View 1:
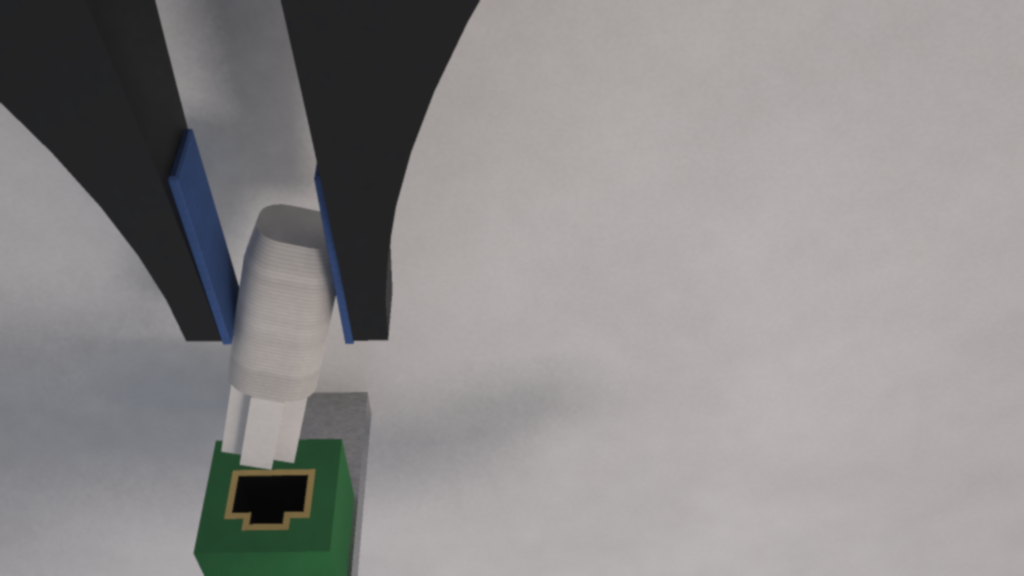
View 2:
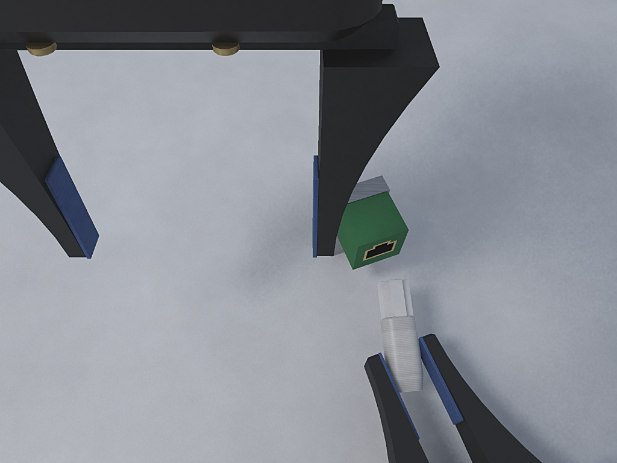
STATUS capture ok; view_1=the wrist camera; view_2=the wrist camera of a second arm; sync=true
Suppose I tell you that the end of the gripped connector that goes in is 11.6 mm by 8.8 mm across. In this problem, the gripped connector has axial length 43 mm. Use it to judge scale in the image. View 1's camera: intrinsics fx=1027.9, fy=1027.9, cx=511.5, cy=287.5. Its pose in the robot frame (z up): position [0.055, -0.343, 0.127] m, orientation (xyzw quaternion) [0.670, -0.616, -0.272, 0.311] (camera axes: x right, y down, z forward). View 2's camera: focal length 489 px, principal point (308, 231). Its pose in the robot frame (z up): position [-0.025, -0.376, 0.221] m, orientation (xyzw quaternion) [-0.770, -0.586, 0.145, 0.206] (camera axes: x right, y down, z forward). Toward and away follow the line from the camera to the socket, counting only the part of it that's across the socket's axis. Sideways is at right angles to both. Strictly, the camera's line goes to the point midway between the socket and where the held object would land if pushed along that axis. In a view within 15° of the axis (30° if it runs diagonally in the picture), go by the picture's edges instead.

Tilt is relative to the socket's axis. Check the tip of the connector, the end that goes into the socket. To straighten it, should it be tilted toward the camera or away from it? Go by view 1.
Away from it
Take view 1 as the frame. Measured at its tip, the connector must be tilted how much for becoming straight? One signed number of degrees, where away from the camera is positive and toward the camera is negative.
+7°
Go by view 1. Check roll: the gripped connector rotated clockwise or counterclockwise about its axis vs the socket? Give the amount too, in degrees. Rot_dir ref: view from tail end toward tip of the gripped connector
1 degree clockwise
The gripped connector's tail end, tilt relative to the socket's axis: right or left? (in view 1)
Right
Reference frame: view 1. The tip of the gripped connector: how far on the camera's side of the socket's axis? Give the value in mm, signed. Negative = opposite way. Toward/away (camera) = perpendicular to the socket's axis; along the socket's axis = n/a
-0.5
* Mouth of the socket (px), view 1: (270, 493)
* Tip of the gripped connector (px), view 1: (260, 444)
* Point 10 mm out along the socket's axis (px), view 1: (260, 463)
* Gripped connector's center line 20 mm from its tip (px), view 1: (277, 351)
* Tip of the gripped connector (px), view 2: (392, 281)
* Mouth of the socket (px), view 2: (379, 250)
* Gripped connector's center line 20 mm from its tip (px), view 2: (398, 330)
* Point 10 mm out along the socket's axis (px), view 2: (389, 270)
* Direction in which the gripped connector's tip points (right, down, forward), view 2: [-0.08, -0.96, 0.27]
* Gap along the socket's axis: 14.5 mm
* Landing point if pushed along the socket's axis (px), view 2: (377, 252)
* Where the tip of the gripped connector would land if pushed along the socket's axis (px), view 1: (275, 489)
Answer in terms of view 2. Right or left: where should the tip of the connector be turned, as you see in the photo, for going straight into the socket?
left
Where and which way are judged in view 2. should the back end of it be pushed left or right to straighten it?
right
